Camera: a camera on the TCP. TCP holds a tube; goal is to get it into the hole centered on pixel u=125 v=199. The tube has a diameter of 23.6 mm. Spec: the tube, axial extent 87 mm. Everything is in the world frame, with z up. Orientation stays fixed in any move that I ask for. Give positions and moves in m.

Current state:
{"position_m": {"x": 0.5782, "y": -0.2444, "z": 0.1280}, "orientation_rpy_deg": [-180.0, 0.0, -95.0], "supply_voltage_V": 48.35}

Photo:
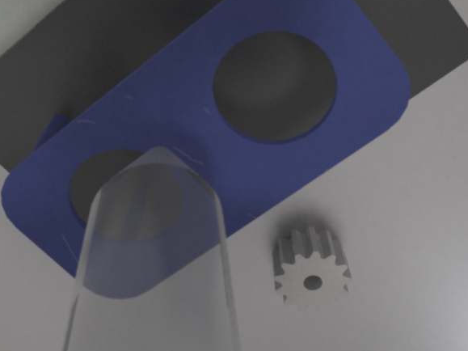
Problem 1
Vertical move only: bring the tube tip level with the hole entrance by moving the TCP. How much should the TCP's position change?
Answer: {"x": 0.0000, "y": 0.0000, "z": -0.0064}
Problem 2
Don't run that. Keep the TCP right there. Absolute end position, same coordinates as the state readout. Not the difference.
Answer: {"x": 0.5782, "y": -0.2444, "z": 0.1280}
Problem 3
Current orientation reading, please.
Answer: [-180.0, 0.0, -95.0]
